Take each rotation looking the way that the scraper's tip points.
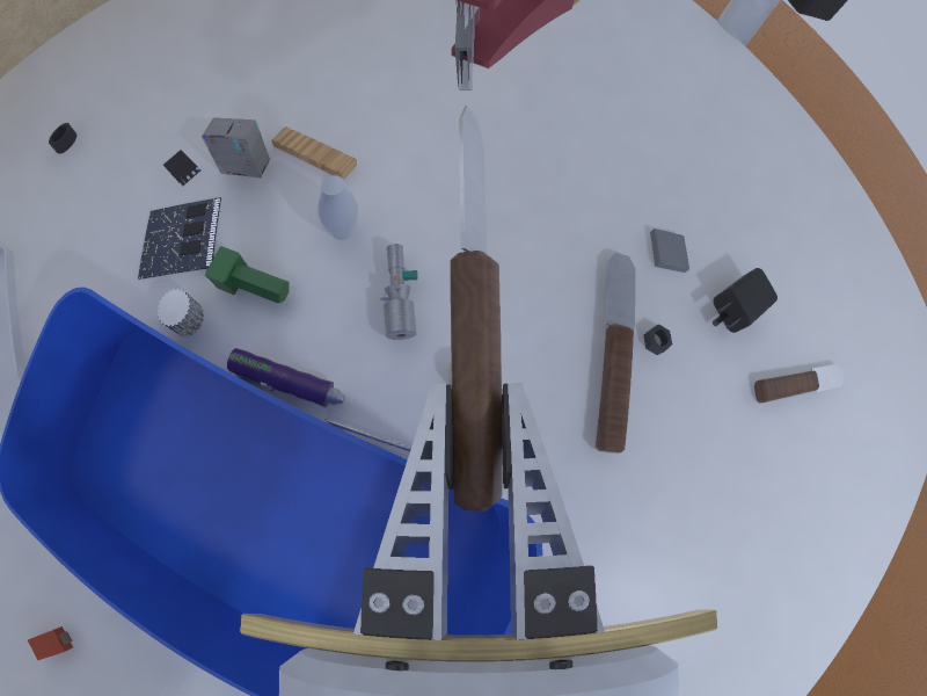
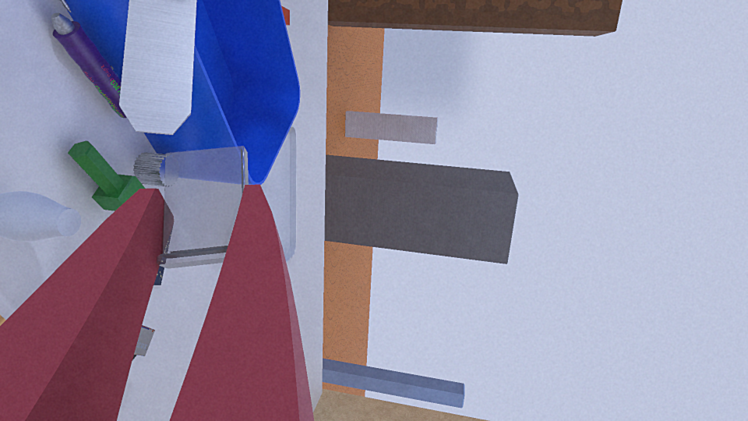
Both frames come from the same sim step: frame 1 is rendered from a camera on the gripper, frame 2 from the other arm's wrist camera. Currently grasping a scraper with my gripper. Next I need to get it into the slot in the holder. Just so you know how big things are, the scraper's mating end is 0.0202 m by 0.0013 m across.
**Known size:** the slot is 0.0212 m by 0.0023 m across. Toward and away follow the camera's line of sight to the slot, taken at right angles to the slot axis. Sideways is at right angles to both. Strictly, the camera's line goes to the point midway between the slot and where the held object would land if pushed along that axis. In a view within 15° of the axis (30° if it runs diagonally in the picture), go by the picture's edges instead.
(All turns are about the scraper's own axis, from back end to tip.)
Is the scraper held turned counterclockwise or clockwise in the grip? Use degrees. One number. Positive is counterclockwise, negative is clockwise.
20
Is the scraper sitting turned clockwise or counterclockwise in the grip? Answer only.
counterclockwise
